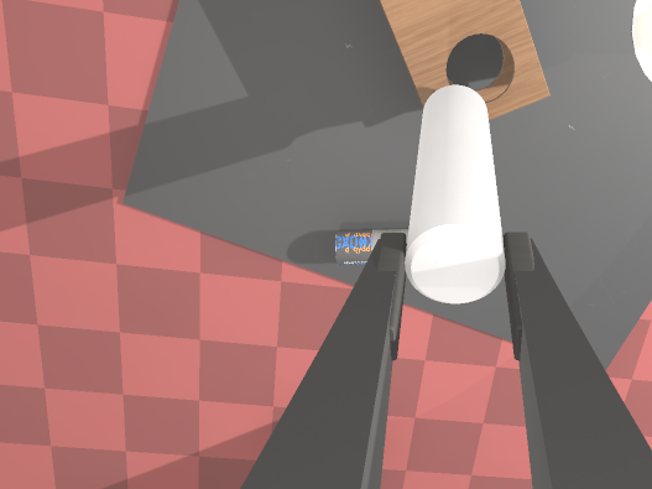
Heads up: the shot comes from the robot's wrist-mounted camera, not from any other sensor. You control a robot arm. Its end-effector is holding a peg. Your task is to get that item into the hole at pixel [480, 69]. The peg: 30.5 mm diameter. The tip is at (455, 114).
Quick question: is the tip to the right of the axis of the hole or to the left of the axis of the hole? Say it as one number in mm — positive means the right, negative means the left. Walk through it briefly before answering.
Tip at (455, 114), hole at (480, 69)
Gap along the axis ≈ 4.8 mm
Pushed straight in, it lands at (454, 112)
Its miss has a component of 25.5 px to the left
Scale that way ≈ 2.1 px/mm
Offset = 25.5 / 2.1 = 12.1 mm
Answer: -12.1
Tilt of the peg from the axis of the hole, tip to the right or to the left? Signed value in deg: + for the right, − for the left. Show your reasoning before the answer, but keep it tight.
Tip at (455, 114)
50 mm back along its center line: (455, 164)
If it were straight, that would be at (465, 142)
The difference has a component of 9.7 px to the left
At about 2.52 px/mm, that's 9.7 / 2.52 = 3.8 mm
Its rear end leans asin(3.8 / 50) = 4° that way, so its tip points to the right
Answer: +4
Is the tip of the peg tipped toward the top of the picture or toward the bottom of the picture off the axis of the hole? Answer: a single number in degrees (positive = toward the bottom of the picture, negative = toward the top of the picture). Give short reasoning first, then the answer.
Tip at (455, 114)
50 mm back along its center line: (455, 164)
If it were straight, that would be at (465, 142)
The difference has a component of 21.7 px toward the bottom of the picture
At about 2.44 px/mm, that's 21.7 / 2.44 = 8.9 mm
Its rear end leans asin(8.9 / 50) = 10° that way, so its tip points toward the top of the picture
Answer: -10
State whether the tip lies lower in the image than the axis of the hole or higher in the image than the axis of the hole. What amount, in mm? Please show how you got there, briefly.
Tip at (455, 114), hole at (480, 69)
Gap along the axis ≈ 4.8 mm
Pushed straight in, it lands at (454, 112)
Its miss has a component of 42.3 px toward the bottom of the picture
Scale that way ≈ 2.11 px/mm
Offset = 42.3 / 2.11 = 20.0 mm
Answer: 20.0 mm lower
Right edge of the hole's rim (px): (514, 69)
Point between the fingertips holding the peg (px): (455, 247)
